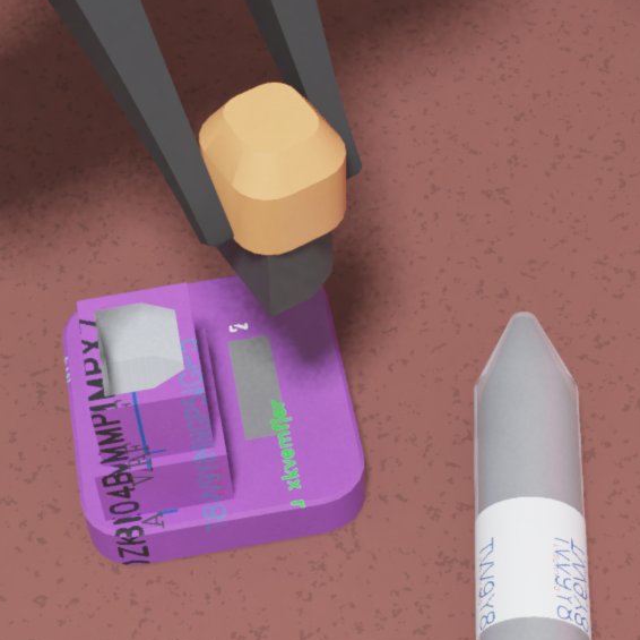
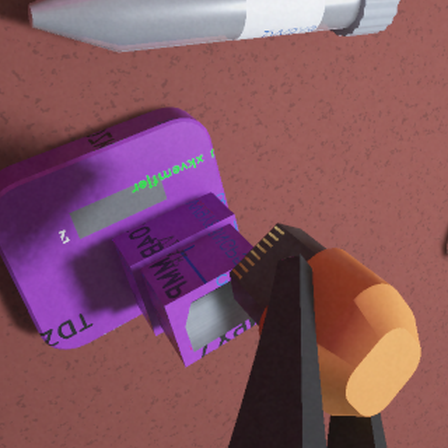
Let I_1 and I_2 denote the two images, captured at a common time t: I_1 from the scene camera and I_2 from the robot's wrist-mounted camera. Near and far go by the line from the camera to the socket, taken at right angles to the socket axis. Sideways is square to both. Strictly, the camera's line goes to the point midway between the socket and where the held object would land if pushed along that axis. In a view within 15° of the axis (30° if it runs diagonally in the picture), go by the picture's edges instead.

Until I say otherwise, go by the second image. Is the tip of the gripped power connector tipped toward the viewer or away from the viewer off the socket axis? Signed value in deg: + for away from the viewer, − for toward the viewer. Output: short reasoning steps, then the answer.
Tip at [270, 265]
30 mm back along its center line: [361, 350]
If it were straight, that would be at [361, 357]
The difference has a component of 4.5 px toward the viewer
At about 3.57 px/mm, that's 4.5 / 3.57 = 1.3 mm
Its tail end leans asin(1.3 / 30) = 2° that way, so its tip points away from the viewer
Final answer: 2
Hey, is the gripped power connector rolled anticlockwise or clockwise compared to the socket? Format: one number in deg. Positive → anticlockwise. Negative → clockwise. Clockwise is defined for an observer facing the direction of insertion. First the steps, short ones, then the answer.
Across its tip, its midline runs from [236, 301] to [303, 231]
Matched to the socket, that would run from [229, 289] to [308, 244]
So it's rolled about 22° anticlockwise
Final answer: 22
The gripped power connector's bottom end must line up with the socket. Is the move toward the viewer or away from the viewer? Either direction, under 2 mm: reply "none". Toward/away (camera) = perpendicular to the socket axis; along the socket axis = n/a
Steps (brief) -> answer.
The second image: tip at [270, 265], socket at [223, 310]
The first image: tip at [276, 264], socket at [139, 346]
Let g be the gap along the axis, d the offset away from the second image's camera, and s the offset to the right in the second image
s ≈ 14.0 mm
In the second image it looks -0.5 mm out along the axis: 0.71 g + 0.7 d - 0.04 s = -0.5
In the first image it looks 25.9 mm across the axis (right is positive): -0.96 d + 0.28 s = 25.9
Solving: g = 22.7 mm, d = -22.9 mm
Final answer: away
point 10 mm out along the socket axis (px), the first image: [132, 312]
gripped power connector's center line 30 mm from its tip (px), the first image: [271, 143]
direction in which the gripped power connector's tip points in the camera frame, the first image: [0.05, 0.64, 0.76]
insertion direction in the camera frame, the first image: [0.10, 0.64, 0.76]
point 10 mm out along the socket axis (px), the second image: [241, 333]
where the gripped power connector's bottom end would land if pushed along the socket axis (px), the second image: [221, 216]
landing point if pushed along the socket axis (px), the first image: [286, 345]
